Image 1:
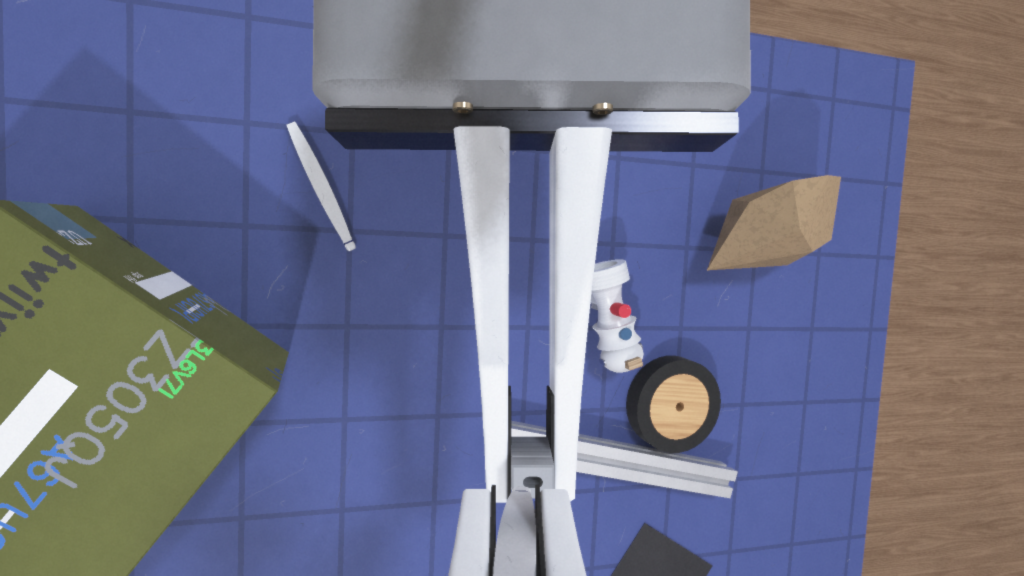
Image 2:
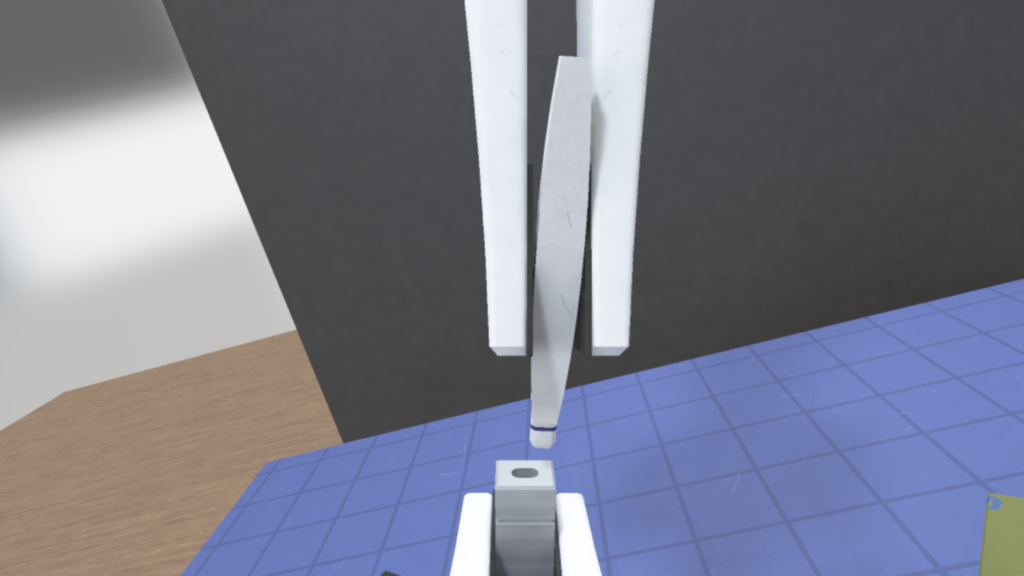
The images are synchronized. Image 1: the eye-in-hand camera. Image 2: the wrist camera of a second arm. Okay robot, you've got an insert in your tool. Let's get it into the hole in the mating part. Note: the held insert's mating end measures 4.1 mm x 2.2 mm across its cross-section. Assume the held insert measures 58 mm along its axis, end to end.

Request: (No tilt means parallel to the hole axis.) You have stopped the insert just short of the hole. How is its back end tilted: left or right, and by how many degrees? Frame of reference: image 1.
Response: Left, 3°

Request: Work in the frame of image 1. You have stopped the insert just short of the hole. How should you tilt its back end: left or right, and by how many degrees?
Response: Right, 3°

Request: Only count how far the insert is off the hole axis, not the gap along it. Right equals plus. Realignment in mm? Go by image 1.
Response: 3 mm

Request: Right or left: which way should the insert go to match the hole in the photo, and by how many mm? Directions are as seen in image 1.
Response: Right, 3 mm

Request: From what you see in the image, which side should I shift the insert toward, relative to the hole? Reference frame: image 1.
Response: The right
